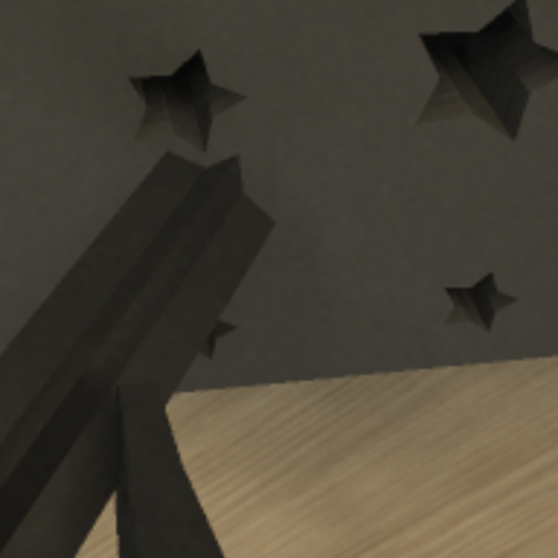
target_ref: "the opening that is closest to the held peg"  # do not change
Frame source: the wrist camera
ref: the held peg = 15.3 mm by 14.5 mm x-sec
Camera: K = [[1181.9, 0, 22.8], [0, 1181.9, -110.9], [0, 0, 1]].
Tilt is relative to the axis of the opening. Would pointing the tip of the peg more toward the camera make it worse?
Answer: No
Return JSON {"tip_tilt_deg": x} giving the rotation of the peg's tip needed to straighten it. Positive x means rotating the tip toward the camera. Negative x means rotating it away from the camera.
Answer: {"tip_tilt_deg": 12}
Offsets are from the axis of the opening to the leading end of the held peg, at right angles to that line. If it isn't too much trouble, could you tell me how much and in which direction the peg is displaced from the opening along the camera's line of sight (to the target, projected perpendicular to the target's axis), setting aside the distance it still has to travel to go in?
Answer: 8.5 mm away from the camera
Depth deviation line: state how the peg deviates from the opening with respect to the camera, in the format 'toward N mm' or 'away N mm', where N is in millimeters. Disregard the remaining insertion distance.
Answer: away 8.5 mm
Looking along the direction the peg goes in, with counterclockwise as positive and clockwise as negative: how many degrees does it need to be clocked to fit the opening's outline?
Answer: 8°
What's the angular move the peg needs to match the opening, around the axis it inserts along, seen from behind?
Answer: 8 degrees counterclockwise
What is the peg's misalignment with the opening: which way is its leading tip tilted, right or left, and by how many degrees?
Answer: Right, 29 degrees
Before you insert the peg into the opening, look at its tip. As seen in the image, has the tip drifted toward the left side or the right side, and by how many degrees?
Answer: The right side, 29 degrees
